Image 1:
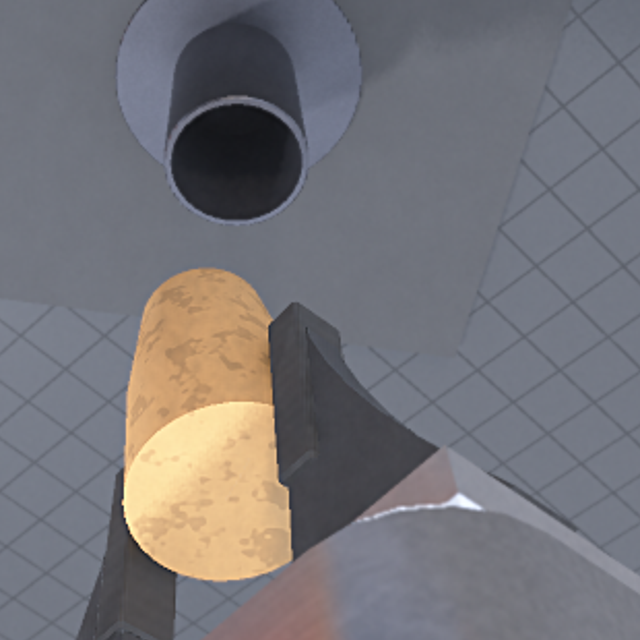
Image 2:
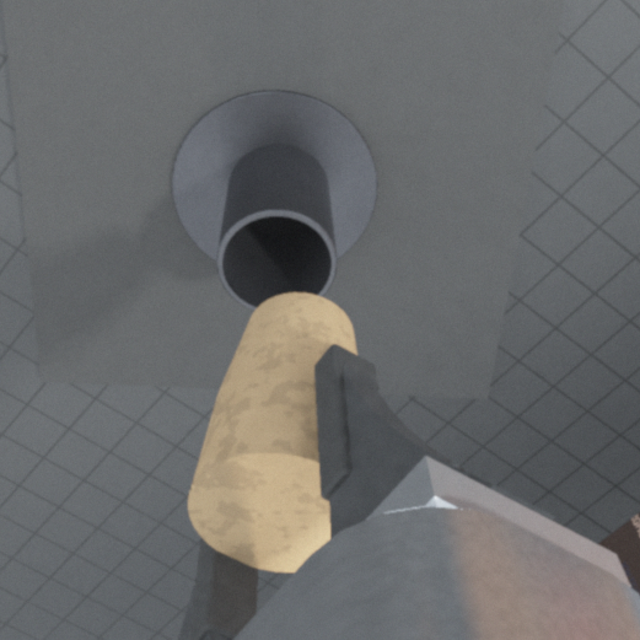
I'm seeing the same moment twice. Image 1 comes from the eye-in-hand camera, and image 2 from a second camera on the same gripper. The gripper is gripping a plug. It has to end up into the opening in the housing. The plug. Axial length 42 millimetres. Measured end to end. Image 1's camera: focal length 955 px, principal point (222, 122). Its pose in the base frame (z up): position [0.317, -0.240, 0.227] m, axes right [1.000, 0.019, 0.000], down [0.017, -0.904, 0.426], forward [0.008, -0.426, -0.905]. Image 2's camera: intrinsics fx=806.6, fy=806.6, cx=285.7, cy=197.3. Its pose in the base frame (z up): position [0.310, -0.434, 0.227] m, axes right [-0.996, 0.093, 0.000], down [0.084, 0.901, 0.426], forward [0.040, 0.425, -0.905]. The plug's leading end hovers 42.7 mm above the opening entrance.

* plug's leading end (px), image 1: (203, 323)
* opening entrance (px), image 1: (236, 164)
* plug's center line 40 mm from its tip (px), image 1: (230, 484)
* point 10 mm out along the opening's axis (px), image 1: (237, 187)
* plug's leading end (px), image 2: (300, 334)
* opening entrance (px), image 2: (276, 264)
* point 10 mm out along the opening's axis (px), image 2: (276, 285)
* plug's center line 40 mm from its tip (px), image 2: (279, 505)
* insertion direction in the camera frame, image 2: [0.00, -0.43, 0.90]
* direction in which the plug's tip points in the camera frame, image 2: [0.10, -0.52, 0.85]
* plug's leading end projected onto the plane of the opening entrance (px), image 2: (297, 233)
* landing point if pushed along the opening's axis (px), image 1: (207, 198)
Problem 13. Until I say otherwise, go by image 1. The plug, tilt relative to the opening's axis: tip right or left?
left
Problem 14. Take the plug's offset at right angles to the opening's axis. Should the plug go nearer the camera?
Yes
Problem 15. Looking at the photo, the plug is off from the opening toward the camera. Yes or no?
No
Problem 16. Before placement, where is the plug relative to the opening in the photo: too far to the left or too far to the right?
It's too far to the left.
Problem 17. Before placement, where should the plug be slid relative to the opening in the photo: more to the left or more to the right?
It should be slid more to the right.
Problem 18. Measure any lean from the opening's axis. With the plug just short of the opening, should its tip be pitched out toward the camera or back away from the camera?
Out toward the camera
